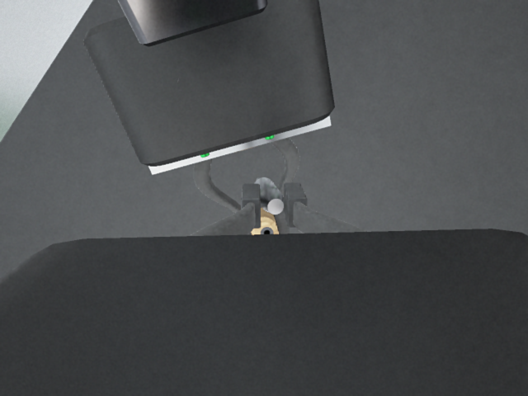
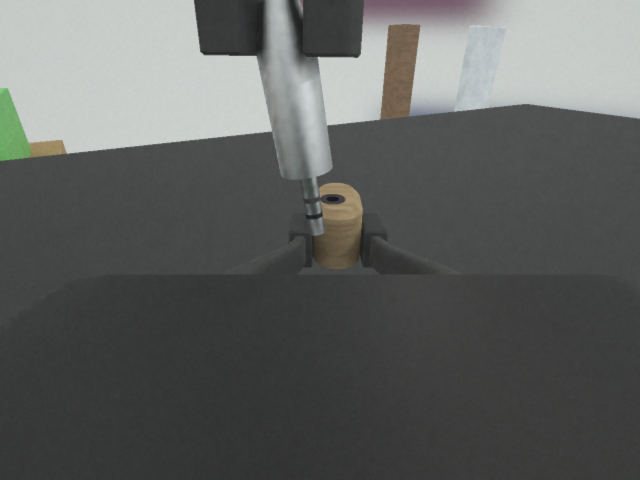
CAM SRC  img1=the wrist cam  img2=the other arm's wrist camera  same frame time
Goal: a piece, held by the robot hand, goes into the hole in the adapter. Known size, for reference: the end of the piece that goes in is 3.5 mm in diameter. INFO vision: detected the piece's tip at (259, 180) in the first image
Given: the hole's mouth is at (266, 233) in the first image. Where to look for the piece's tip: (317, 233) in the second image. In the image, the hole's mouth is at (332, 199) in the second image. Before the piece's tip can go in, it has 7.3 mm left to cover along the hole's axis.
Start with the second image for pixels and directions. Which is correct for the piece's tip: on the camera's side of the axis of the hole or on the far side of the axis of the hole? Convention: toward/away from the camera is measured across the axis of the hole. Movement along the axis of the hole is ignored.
camera's side

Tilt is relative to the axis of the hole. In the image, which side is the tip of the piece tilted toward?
Right

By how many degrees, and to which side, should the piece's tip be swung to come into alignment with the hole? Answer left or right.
8 degrees, left

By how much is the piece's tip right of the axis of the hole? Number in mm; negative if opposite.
-3.7

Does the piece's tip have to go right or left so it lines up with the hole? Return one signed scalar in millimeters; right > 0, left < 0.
3.7

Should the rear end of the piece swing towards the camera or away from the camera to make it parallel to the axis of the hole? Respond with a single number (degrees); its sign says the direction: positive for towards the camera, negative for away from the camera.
3
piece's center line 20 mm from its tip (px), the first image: (265, 191)
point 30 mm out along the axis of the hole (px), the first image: (268, 258)
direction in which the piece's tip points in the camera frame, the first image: [-0.17, -0.31, 0.94]
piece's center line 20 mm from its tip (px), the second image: (301, 139)
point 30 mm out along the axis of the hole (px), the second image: (334, 94)
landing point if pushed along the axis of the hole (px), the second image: (317, 262)
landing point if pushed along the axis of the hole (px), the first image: (259, 177)
